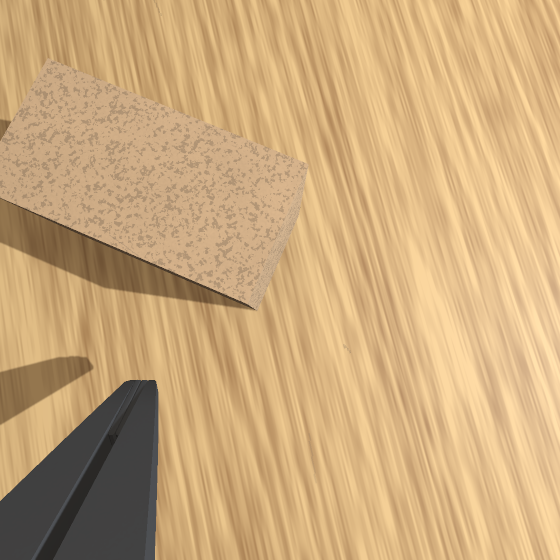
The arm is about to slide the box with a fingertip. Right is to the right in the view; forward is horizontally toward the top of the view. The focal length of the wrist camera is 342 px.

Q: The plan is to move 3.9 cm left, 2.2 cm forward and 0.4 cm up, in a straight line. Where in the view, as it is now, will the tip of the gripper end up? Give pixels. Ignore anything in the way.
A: (27, 321)

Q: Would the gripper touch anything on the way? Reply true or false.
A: false

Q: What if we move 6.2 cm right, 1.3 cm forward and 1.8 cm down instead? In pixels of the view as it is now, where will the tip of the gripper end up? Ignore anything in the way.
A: (315, 343)

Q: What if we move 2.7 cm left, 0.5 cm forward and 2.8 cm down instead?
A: (107, 361)
